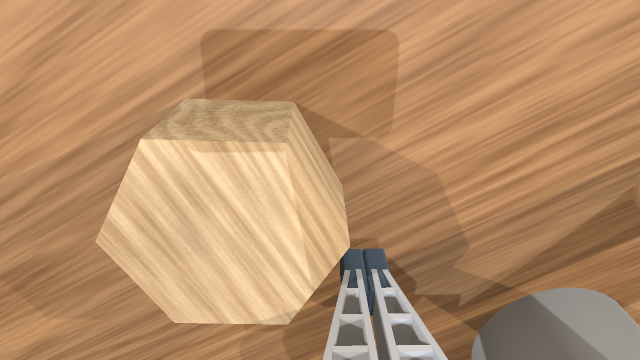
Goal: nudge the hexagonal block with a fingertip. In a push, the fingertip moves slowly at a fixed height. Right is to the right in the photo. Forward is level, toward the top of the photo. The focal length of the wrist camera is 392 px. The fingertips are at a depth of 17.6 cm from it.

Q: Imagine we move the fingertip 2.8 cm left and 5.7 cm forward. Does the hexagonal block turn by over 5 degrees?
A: Yes

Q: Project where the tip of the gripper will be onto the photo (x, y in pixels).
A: [295, 143]

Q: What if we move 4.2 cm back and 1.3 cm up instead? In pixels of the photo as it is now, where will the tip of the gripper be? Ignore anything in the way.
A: [360, 349]
